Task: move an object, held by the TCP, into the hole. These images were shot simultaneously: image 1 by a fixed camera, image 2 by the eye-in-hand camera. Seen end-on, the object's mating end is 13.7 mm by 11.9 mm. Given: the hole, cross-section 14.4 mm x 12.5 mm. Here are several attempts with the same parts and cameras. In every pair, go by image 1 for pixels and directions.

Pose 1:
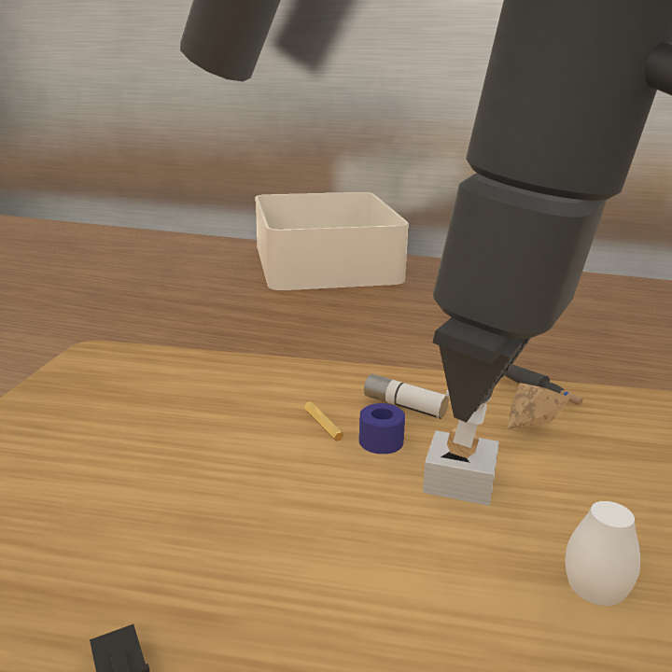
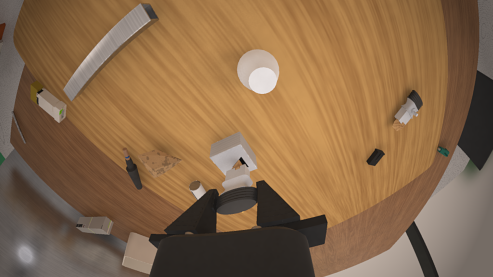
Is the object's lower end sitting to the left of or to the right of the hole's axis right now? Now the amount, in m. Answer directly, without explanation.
right, 0.001 m

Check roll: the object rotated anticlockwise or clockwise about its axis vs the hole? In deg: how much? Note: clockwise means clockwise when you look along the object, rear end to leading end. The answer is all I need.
clockwise, 1°

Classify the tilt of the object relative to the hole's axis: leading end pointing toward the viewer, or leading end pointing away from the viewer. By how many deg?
away, 1°

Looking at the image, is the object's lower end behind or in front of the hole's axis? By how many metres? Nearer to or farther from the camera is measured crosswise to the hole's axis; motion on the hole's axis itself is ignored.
behind, 0.001 m

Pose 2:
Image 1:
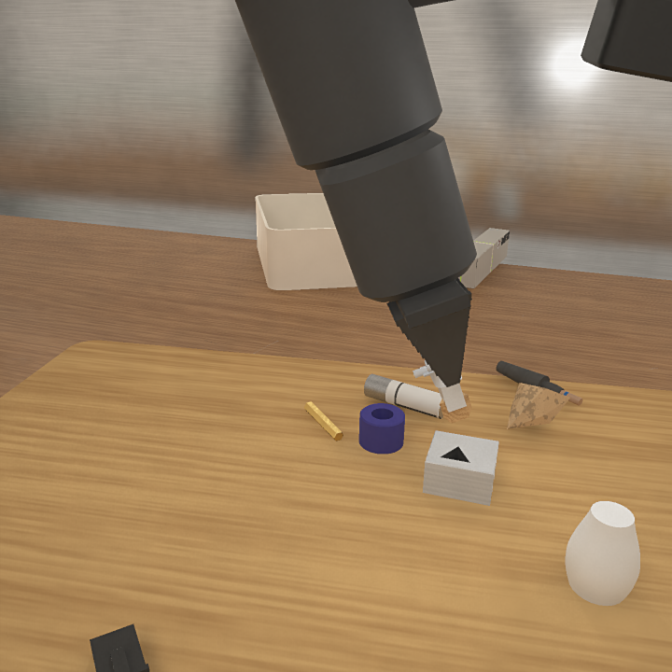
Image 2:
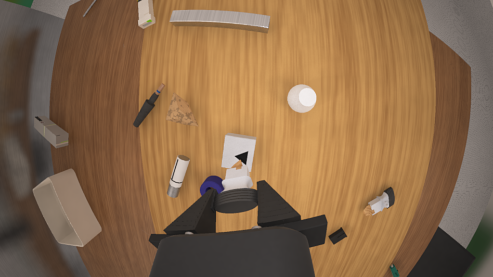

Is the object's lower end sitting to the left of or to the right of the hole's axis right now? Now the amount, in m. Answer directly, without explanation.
0.000 m

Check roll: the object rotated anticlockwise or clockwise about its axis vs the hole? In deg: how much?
anticlockwise, 22°

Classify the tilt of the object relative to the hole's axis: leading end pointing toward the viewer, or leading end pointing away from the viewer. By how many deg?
away, 5°

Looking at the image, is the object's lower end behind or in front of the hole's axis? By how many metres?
behind, 0.002 m

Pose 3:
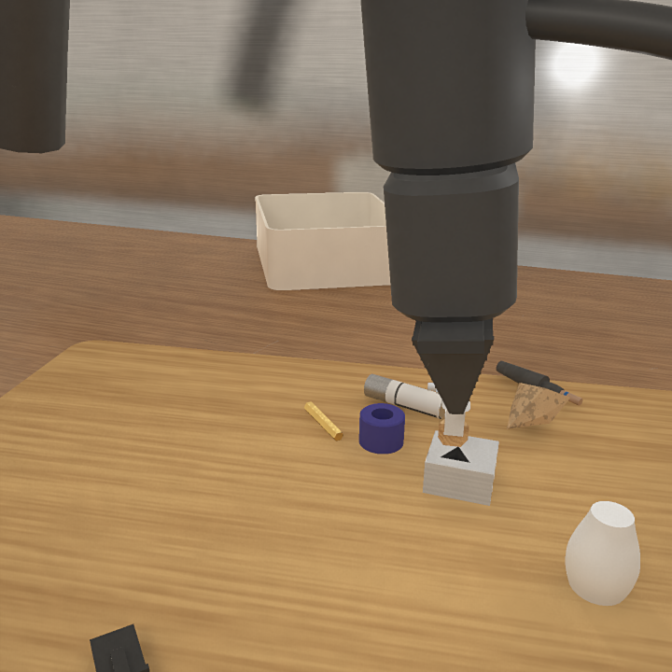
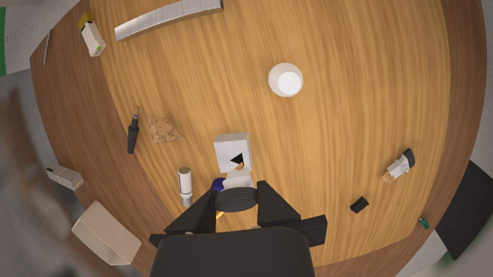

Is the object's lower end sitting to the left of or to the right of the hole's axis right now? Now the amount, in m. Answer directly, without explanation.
left, 0.002 m

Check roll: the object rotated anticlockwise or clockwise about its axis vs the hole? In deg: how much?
anticlockwise, 7°

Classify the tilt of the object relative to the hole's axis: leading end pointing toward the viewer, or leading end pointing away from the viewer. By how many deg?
away, 2°

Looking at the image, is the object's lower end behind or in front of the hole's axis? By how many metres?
in front, 0.002 m
